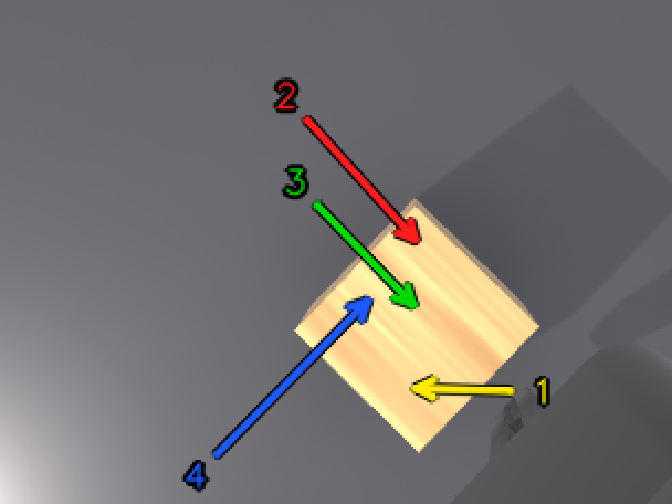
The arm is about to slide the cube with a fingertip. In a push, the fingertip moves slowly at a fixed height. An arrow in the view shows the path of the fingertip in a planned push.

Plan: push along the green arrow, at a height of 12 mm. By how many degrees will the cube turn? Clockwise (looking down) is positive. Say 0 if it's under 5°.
0
